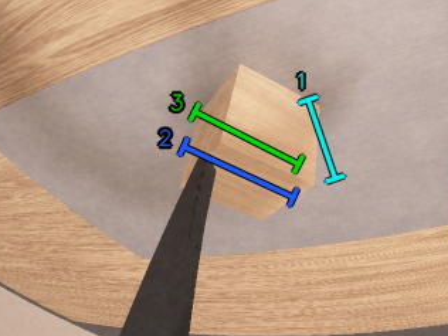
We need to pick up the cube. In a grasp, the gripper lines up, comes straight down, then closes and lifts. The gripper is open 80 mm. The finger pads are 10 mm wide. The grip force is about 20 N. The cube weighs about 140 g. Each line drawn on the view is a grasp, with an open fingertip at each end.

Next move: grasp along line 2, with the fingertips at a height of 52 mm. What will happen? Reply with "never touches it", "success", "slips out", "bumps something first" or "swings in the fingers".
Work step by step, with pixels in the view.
Open fingertips: (183, 146) and (293, 197)
Way in: clear.
The fingers overlap it by 9 mm from their tips.
Width at the pads: 61 mm
Once gripped, the pads press on it head-on.
Weight: about 140 g
Center of mass: (250, 145), 3 mm horizontally from the middle of where it's gripped
The pads can hold that.
Answer: success
